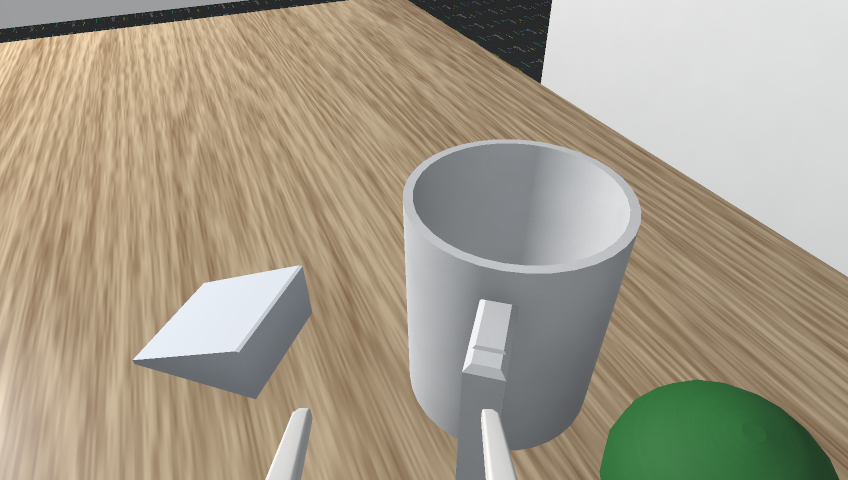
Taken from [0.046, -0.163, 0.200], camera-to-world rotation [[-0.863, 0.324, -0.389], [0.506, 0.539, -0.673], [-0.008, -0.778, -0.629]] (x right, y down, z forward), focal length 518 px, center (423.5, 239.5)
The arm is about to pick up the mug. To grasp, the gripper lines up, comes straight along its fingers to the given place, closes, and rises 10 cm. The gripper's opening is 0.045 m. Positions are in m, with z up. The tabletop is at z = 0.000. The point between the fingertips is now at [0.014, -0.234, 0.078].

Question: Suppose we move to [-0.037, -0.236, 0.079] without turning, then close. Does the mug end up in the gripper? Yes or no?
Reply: No

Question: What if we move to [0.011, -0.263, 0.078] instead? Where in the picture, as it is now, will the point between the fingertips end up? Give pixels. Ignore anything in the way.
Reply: [362, 337]
